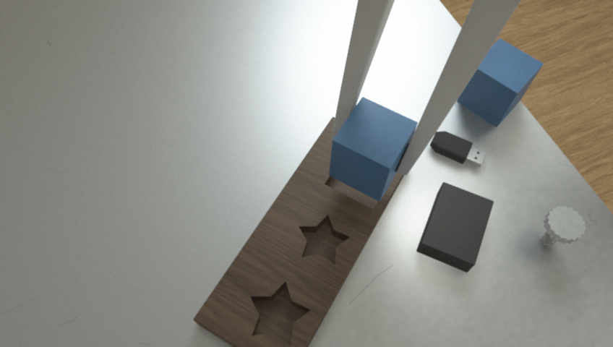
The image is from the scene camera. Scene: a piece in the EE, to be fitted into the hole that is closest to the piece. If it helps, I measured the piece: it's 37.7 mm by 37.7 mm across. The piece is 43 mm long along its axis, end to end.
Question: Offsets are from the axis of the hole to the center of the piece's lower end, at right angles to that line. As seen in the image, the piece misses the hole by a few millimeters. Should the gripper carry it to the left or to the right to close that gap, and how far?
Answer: To the left, 2.6 mm
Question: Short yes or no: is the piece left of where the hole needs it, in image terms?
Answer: No
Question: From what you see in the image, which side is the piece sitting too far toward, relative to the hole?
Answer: The right
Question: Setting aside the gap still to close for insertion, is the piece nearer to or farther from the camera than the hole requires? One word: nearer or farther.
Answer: nearer
